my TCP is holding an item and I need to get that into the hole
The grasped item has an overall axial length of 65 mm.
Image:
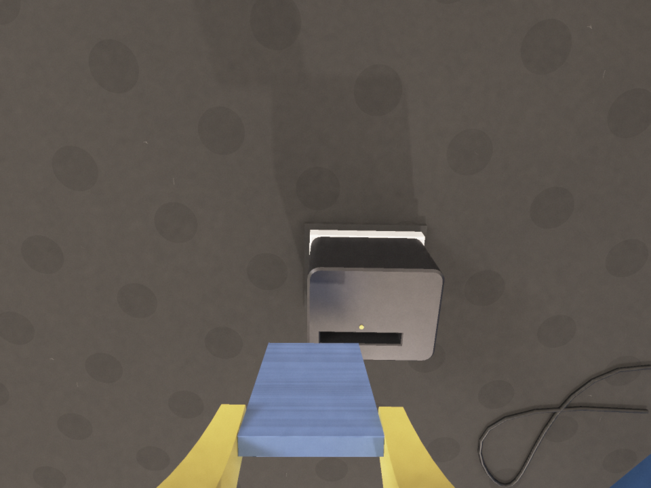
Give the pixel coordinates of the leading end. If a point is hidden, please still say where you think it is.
(313, 349)

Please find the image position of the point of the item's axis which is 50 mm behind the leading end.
(312, 415)

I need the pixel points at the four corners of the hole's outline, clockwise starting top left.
(320, 332), (402, 333), (400, 344), (319, 343)

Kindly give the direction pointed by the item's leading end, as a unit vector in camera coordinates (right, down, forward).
[-0.02, -0.12, 0.99]

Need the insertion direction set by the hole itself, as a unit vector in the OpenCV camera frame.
[0.00, -0.35, 0.94]

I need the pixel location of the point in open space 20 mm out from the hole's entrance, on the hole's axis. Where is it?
(364, 366)

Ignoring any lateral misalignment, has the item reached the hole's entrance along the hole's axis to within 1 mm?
no

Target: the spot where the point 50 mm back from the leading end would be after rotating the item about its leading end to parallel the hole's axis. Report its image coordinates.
(308, 449)

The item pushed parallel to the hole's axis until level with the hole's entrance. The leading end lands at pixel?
(314, 327)

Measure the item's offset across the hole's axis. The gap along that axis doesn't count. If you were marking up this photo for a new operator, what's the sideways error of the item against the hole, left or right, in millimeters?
Left, 21 mm

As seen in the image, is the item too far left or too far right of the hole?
Too far left

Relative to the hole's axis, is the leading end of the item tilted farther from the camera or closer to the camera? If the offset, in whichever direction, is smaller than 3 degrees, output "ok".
farther

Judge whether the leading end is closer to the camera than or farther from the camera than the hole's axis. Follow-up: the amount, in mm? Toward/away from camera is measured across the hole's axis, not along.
closer, 7 mm

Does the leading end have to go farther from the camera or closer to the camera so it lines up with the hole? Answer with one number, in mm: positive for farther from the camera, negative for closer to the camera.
7

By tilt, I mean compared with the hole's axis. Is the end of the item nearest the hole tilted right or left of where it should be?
left

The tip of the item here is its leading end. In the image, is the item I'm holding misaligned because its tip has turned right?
No
